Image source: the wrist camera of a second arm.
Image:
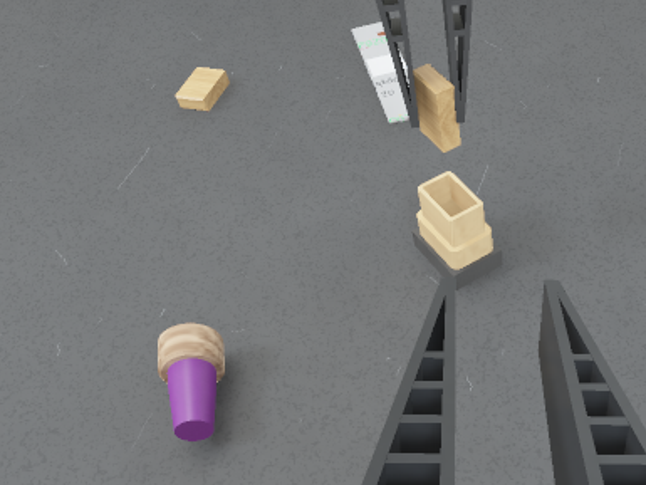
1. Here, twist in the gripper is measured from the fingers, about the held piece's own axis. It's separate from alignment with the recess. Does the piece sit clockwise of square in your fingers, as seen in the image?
No

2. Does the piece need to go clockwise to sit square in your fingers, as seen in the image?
Yes
